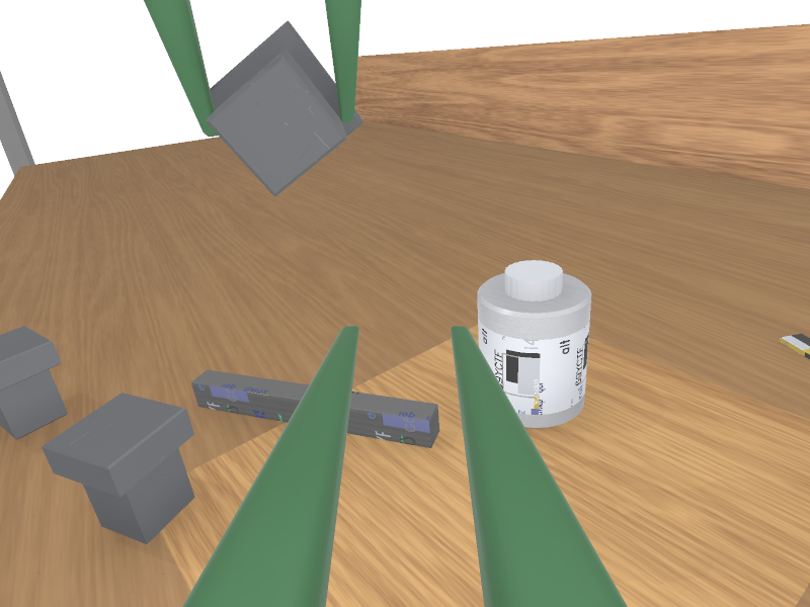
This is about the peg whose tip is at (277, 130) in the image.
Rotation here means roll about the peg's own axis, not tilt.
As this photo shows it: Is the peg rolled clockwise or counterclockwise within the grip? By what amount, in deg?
32° counterclockwise
